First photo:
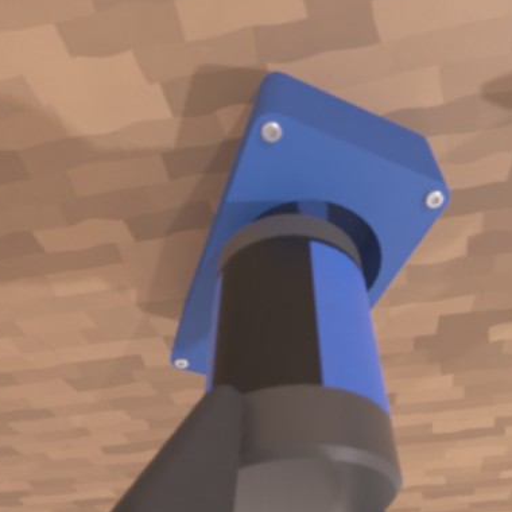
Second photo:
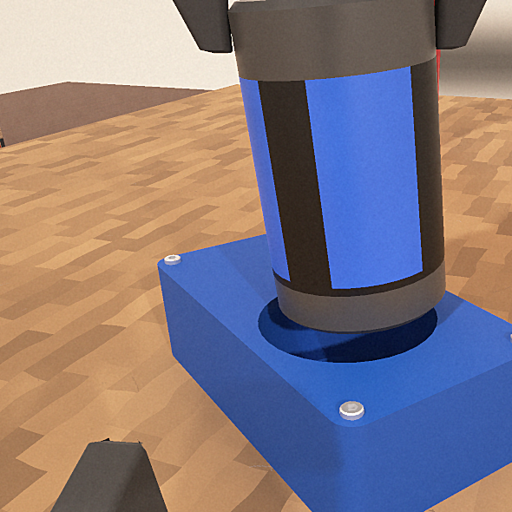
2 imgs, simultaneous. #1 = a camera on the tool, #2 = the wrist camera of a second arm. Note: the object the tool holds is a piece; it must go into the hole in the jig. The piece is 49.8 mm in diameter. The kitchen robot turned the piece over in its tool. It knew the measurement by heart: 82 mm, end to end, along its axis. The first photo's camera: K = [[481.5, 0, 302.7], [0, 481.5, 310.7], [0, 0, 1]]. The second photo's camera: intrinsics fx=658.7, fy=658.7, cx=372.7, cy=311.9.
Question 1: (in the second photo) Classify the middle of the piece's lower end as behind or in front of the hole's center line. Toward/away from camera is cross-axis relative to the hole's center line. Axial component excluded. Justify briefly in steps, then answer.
The second photo: leading end at (362, 296), hole at (348, 316)
The first photo: leading end at (289, 268), hole at (308, 264)
Let g be the gap along the axis, d the offset away from the second photo's camera, and s the offset to the right in the second photo
s ≈ 4.4 mm
In the second photo it looks 5.8 mm out along the axis: 0.89 g + 0.46 d - 0.01 s = 5.8
In the first photo it looks -6.8 mm across the axis (right is positive): -0.85 d - 0.52 s = -6.8
Solving: g = 3.8 mm, d = 5.3 mm
Final answer: Behind

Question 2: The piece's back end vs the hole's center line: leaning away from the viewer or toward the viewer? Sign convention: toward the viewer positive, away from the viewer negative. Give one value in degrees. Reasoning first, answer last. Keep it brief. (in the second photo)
Leading end at (362, 296)
50 mm back along its center line: (344, 126)
If it were straight, that would be at (360, 125)
The difference has a component of 0.2 px toward the viewer
At about 0.78 px/mm, that's 0.2 / 0.78 = 0.3 mm
Its back end leans asin(0.3 / 50) = 0° that way
Final answer: 0

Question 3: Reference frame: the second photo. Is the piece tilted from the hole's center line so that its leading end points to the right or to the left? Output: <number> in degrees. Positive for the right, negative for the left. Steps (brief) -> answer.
Leading end at (362, 296)
50 mm back along its center line: (344, 126)
If it were straight, that would be at (360, 125)
The difference has a component of 16.0 px to the left
At about 3.79 px/mm, that's 16.0 / 3.79 = 4.2 mm
Its back end leans asin(4.2 / 50) = 5° that way, so its leading end points to the right
Final answer: 5
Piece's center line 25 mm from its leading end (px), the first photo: (291, 321)
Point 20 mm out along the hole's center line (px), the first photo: (309, 301)
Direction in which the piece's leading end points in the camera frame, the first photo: [-0.05, -0.73, 0.68]
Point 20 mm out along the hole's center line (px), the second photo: (346, 252)
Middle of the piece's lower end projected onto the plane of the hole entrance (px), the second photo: (362, 307)
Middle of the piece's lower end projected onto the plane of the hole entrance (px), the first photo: (289, 262)

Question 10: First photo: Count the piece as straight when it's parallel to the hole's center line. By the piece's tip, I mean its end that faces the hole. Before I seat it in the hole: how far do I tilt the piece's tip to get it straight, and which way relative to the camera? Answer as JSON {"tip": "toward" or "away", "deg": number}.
{"tip": "away", "deg": 4}

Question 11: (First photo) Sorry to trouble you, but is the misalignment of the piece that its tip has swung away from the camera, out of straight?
No
